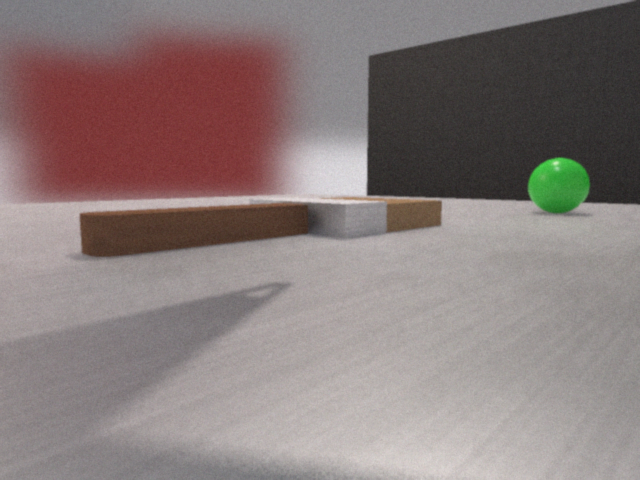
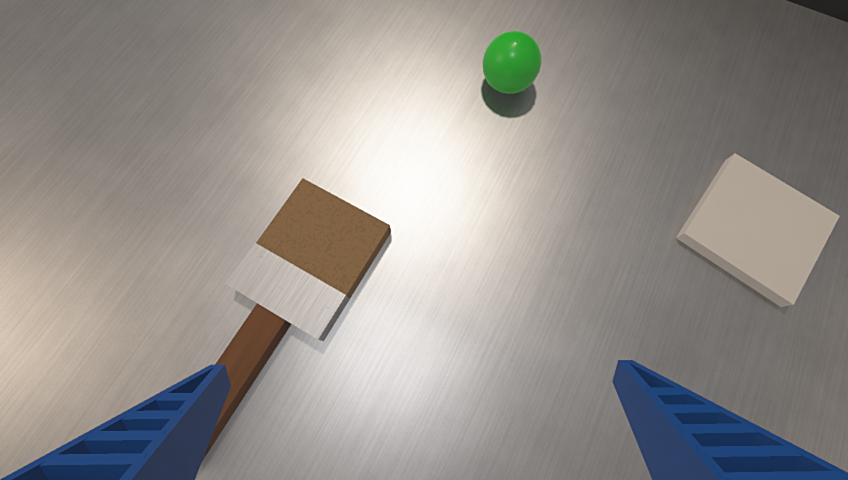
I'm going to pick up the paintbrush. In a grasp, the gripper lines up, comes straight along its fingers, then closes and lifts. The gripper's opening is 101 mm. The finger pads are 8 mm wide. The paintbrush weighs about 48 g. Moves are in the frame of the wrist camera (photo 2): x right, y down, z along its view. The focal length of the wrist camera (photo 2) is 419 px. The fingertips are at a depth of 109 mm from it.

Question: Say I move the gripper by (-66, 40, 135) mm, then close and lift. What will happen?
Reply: A finger hits the paintbrush on the way in.

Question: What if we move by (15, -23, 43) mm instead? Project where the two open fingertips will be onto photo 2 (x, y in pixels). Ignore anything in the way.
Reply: (325, 272) and (603, 270)

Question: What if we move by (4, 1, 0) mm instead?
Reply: (245, 379) and (632, 375)
